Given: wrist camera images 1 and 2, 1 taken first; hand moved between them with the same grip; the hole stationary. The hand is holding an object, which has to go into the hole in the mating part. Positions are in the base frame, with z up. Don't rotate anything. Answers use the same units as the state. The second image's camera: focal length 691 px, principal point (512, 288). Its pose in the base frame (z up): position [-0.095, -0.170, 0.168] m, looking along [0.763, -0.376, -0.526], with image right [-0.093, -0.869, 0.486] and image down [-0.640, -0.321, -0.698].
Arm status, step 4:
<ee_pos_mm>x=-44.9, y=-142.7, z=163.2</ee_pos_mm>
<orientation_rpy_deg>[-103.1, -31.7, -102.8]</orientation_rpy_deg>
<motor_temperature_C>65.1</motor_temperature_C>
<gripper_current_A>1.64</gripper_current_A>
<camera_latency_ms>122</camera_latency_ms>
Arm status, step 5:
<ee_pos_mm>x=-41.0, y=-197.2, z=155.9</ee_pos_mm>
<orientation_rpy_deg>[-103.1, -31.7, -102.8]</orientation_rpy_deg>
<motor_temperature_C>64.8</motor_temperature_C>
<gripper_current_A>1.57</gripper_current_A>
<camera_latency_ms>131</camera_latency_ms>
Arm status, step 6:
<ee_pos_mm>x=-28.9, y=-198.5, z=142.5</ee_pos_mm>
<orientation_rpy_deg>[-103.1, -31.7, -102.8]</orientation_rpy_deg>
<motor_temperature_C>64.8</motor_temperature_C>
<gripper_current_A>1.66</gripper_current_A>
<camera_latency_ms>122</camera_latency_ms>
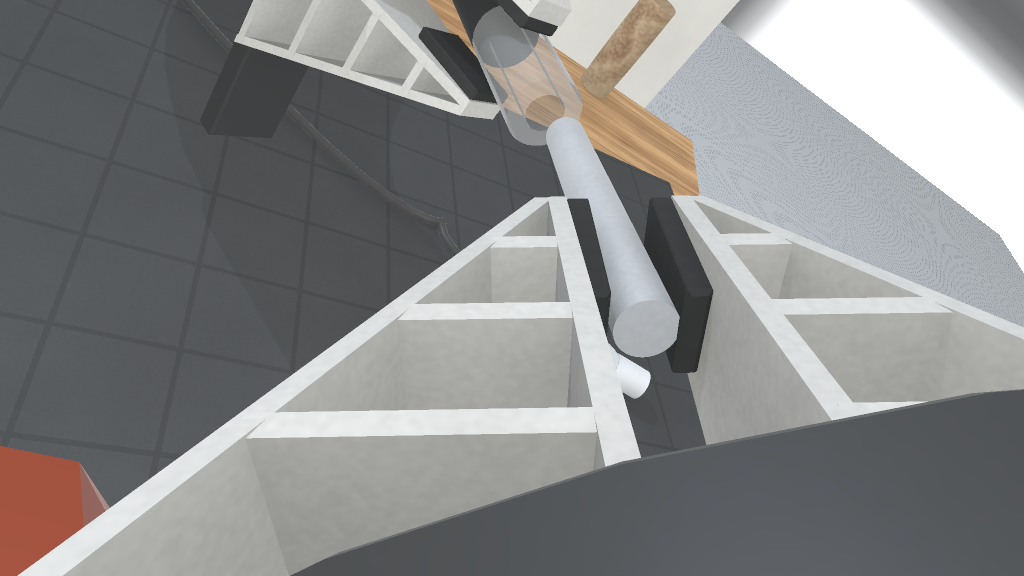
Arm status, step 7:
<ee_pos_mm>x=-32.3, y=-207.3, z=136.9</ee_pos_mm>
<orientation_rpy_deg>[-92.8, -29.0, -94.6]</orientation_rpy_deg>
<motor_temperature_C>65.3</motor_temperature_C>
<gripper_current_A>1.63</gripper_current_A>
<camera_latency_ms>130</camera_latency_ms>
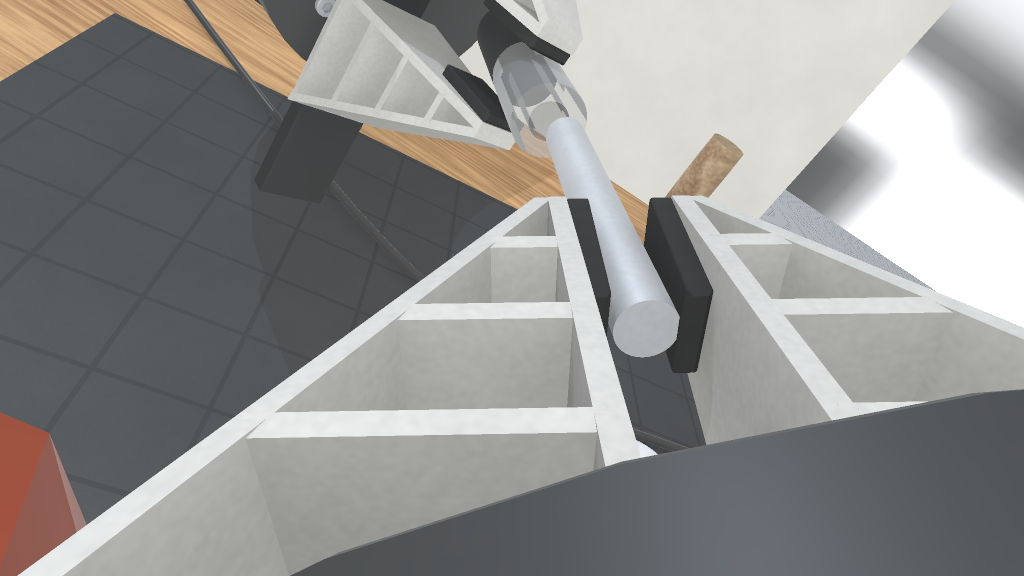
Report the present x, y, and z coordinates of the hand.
x=-32.3, y=-207.3, z=136.9
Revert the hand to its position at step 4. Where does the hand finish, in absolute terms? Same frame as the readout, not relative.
x=-44.9, y=-142.7, z=163.2
